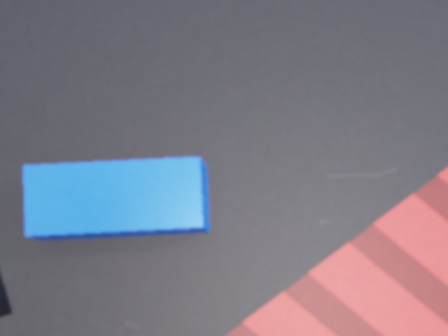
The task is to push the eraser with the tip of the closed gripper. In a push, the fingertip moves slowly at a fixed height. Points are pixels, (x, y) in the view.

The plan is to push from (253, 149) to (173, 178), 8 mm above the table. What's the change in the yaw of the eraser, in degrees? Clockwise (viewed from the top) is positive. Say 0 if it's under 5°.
0
